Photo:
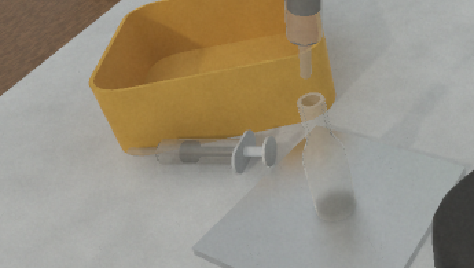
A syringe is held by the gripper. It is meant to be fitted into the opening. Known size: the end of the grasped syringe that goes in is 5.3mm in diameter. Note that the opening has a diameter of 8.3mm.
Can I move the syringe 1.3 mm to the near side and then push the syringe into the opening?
Not yet. Tilt the syringe's rear end 9 degrees left and 11 degrees to the far side, pivoting on its tip. Then make that move, and guide it straight in.
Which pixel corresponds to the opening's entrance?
[310, 100]
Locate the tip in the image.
[305, 75]
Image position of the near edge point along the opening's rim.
[311, 105]
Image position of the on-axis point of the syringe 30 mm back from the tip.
[304, 16]
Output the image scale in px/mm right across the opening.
2.4
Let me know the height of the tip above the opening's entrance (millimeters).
12.0 mm
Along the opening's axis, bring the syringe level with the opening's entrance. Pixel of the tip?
[311, 98]
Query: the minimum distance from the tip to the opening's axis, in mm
1.4 mm
